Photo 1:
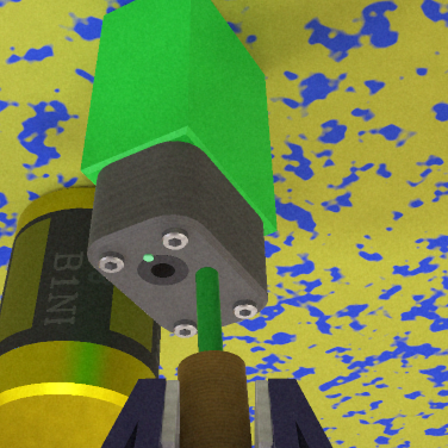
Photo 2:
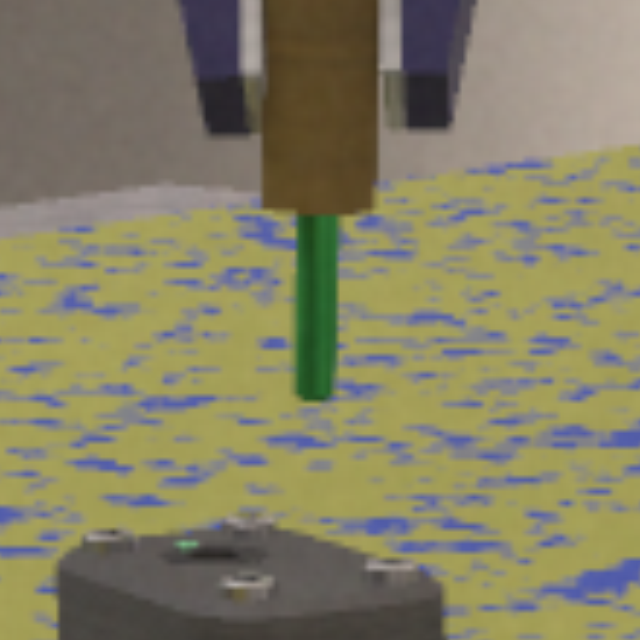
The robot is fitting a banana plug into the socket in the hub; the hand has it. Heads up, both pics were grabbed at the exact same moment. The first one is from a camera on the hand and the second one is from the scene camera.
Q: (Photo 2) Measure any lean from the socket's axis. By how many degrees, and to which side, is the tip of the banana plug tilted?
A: 2.3° to the left

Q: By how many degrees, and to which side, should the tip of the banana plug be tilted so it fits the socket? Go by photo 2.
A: 2.3° to the right

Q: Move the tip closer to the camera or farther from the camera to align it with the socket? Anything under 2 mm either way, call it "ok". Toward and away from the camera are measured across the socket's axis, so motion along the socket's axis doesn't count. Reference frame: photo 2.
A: Closer

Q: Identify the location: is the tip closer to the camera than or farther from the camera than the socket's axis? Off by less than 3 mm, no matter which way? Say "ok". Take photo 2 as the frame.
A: Farther

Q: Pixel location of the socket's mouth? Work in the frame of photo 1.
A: (163, 270)

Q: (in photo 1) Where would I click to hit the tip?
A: (206, 271)

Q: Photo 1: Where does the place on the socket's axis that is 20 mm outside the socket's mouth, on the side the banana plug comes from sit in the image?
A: (158, 364)

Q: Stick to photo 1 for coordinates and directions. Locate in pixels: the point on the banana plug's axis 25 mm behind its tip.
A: (213, 411)

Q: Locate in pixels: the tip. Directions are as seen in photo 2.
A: (313, 398)

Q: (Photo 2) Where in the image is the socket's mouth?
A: (214, 555)

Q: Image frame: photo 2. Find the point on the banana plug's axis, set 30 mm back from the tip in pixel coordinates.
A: (321, 78)

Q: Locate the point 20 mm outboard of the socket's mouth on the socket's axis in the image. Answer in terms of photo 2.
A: (209, 338)

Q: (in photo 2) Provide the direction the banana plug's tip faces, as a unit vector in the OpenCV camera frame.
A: [-0.03, 0.99, 0.16]

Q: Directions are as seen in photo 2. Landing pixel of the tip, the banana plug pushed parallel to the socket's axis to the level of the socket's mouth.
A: (316, 522)

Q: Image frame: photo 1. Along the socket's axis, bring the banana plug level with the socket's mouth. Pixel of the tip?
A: (206, 217)

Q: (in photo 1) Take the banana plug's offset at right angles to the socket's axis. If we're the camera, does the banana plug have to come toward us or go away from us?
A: away from us

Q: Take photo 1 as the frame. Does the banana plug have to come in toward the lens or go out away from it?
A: out
